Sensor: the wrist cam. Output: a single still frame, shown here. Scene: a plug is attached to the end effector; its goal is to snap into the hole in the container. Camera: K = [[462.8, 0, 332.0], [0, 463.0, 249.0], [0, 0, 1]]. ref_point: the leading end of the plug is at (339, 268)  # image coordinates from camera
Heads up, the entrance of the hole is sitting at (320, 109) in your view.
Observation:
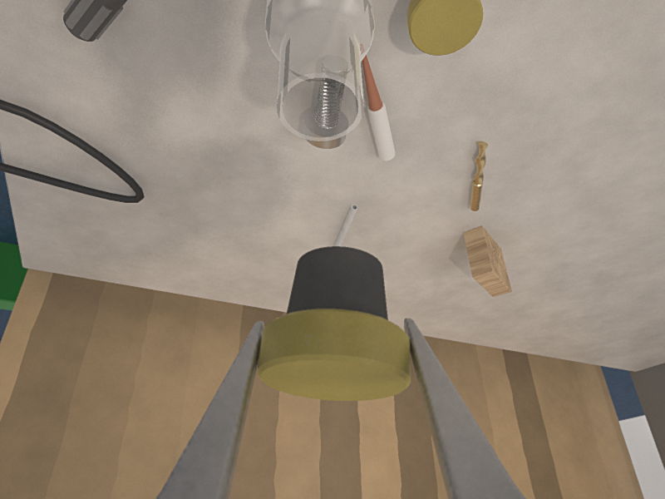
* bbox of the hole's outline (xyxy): [282, 77, 358, 137]
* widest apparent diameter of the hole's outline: 76 px
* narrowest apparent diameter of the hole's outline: 59 px
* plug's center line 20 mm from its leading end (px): (335, 336)
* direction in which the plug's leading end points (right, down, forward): [0.06, -0.85, 0.52]
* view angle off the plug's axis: 61 degrees
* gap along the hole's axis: 66 mm
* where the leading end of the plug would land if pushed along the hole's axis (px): (334, 107)
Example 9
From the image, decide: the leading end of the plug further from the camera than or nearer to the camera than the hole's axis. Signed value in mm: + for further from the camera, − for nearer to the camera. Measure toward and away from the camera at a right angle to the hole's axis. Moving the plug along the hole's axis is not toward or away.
-1
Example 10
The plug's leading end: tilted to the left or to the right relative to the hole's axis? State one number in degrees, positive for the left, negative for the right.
-4
